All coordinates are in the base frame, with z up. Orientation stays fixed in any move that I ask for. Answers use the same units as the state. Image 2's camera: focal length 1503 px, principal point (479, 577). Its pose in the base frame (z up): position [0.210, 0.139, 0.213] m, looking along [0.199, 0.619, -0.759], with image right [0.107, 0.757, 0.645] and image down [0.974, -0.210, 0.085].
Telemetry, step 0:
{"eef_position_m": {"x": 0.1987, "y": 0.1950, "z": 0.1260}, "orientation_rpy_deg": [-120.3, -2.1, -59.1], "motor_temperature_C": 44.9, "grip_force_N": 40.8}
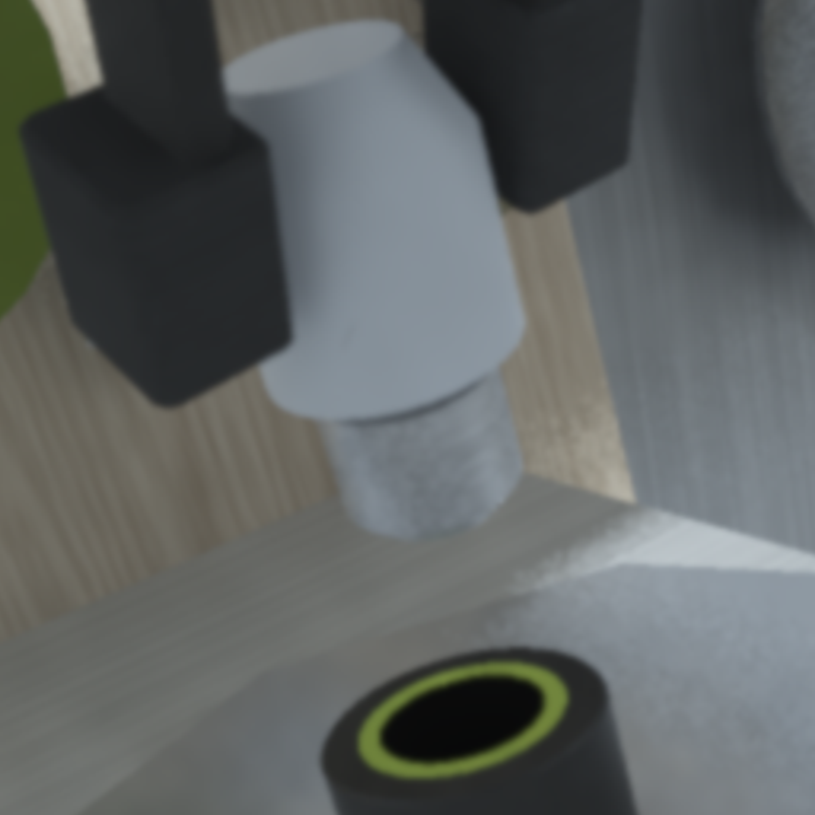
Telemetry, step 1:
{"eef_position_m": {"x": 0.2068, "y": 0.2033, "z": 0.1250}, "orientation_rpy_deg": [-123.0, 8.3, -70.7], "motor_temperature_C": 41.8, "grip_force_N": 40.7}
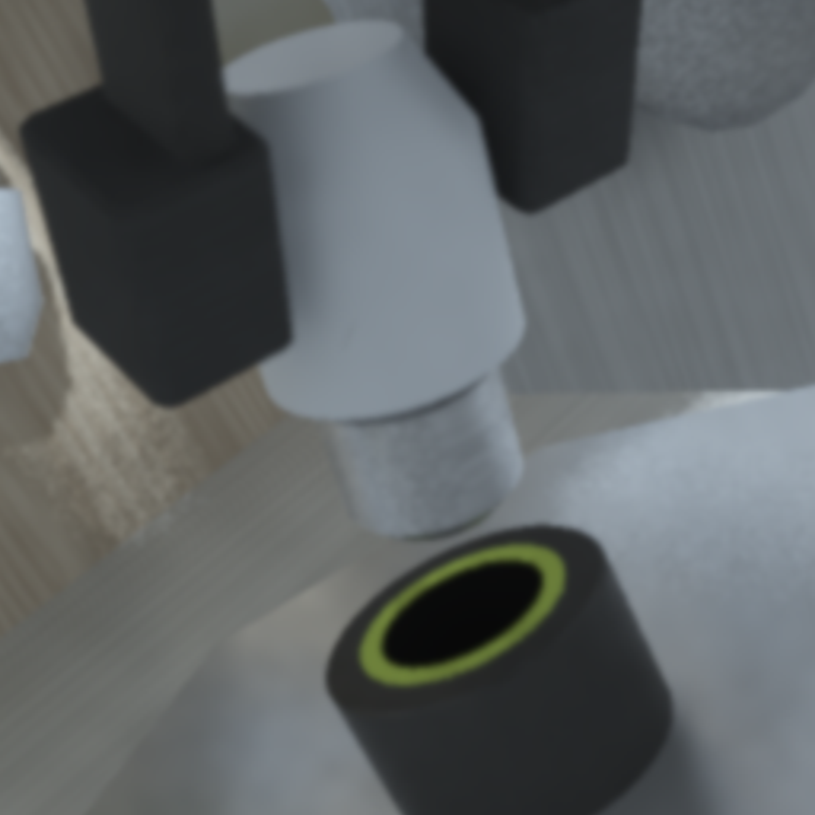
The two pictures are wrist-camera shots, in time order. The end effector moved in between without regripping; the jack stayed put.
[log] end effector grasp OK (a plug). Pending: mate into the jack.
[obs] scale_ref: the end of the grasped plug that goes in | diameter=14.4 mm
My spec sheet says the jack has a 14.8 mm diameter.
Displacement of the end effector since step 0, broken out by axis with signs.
{"x": 0.0081, "y": 0.0083, "z": -0.0010}
